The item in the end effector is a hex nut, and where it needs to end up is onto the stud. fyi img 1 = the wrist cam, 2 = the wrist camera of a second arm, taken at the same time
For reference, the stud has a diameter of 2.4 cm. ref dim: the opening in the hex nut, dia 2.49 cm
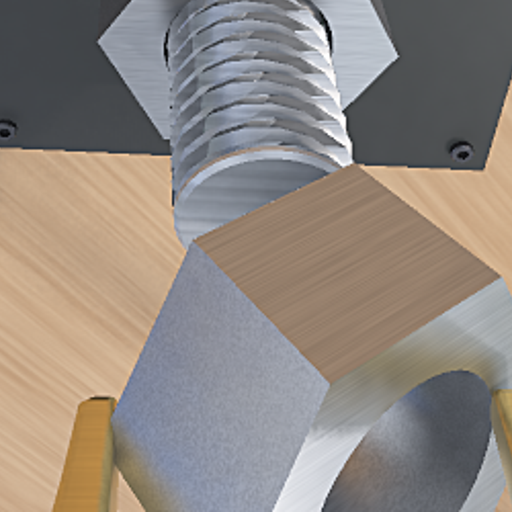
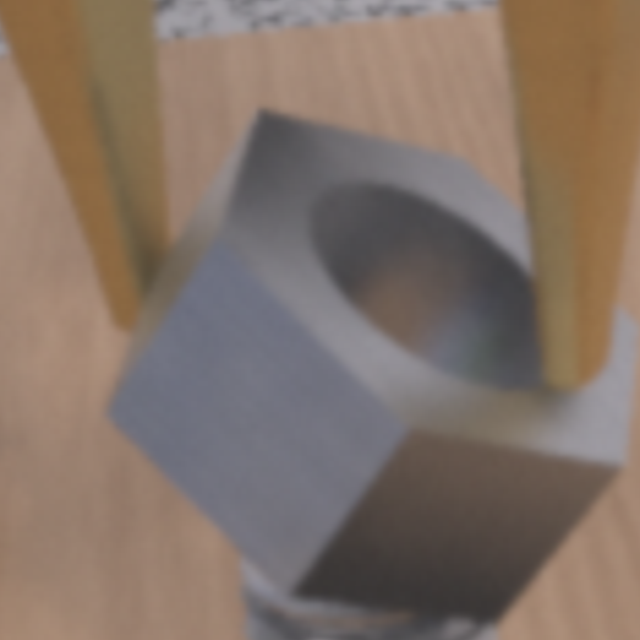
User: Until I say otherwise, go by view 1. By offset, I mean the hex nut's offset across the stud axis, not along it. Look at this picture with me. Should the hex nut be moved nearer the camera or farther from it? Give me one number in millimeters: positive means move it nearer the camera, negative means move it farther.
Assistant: +4.5 mm
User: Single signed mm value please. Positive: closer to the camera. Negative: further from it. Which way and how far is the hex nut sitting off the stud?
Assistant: -4.5
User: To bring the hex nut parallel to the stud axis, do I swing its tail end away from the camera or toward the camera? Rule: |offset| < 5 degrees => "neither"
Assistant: Away
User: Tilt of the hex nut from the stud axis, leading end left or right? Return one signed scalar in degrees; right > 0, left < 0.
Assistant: -34
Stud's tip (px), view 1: (268, 222)
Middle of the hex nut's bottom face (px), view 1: (269, 341)
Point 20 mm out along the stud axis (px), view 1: (288, 389)
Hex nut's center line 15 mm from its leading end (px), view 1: (365, 445)
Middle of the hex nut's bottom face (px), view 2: (320, 452)
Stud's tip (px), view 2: (366, 548)
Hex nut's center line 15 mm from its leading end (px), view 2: (406, 330)
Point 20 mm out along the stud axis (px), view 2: (350, 349)
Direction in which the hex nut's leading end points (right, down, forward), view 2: [-0.49, 0.62, 0.61]
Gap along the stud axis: 11.9 mm
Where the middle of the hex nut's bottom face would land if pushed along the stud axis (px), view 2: (330, 569)
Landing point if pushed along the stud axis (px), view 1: (259, 248)
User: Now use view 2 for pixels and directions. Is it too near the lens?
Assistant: Yes
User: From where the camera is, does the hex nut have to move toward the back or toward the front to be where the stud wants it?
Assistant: back
